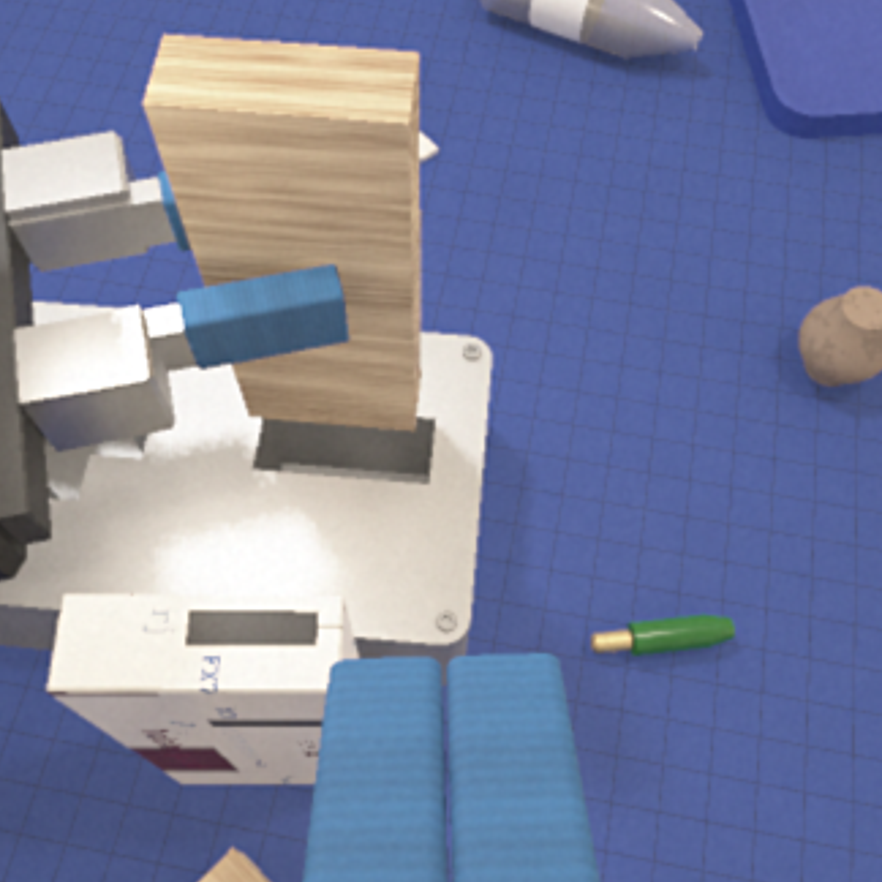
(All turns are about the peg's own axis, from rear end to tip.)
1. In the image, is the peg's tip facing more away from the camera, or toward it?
Away
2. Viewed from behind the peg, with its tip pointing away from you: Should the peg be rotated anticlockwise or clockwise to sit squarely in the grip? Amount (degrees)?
18.7 degrees anticlockwise
